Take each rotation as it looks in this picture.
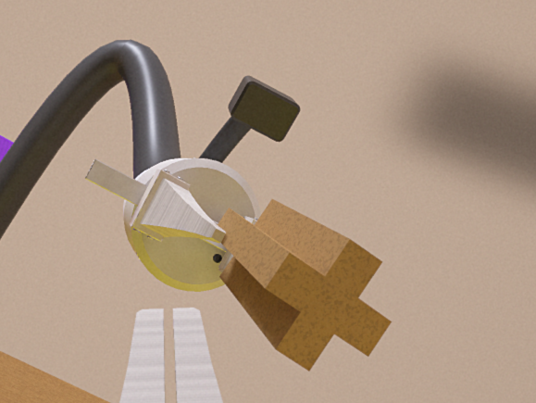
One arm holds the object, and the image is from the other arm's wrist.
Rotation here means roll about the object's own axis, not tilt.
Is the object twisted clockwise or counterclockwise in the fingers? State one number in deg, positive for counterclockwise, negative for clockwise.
-6

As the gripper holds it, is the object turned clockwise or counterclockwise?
Clockwise
